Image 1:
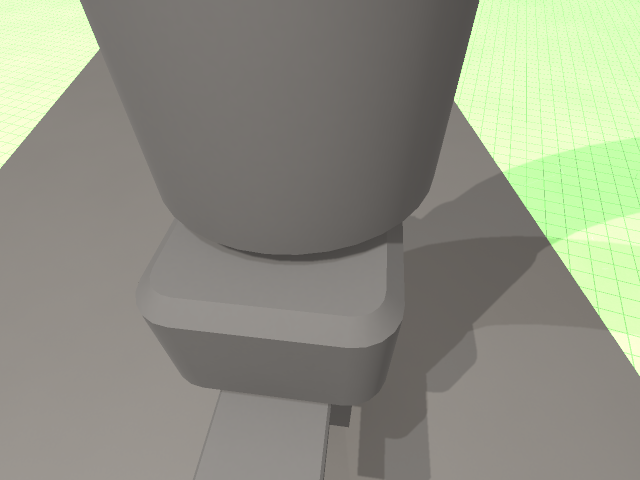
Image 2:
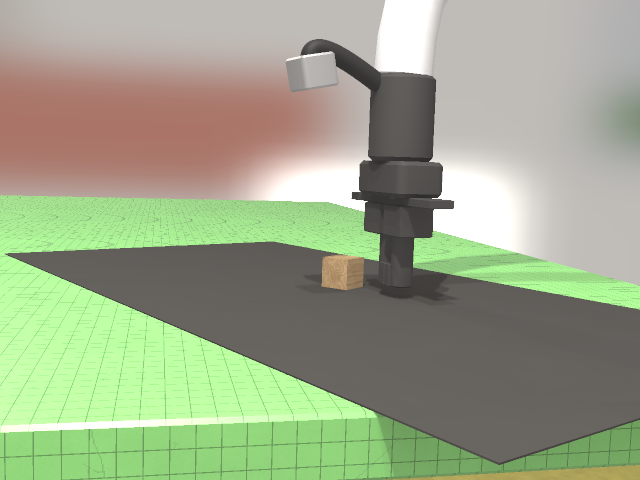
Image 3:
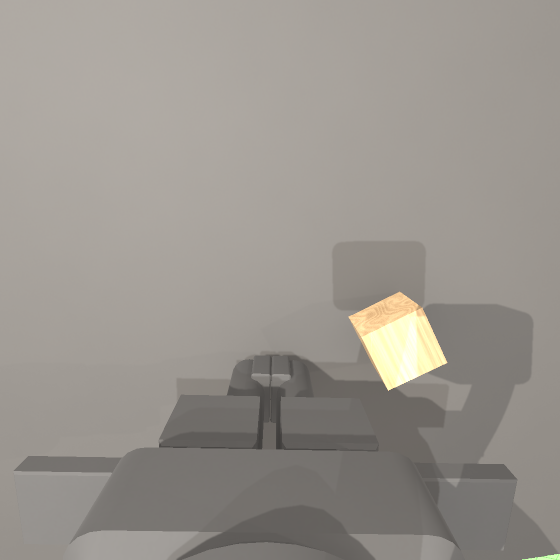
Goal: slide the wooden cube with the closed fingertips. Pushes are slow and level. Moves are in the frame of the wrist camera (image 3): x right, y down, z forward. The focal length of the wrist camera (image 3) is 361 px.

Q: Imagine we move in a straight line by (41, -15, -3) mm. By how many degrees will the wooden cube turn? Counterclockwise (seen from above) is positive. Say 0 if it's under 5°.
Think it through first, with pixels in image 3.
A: The push goes from (271, 377) to (372, 341).
In image 3, it goes mostly right.
The center of mass is at (394, 338). Projected to the push's height, it's at (391, 335).
The push's line passes through the center of mass.
Pushing right, through the center of mass, slides it with almost no turn.
Answer: 0

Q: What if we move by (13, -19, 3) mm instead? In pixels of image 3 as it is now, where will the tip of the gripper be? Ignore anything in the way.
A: (303, 330)

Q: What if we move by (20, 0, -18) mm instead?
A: (324, 391)
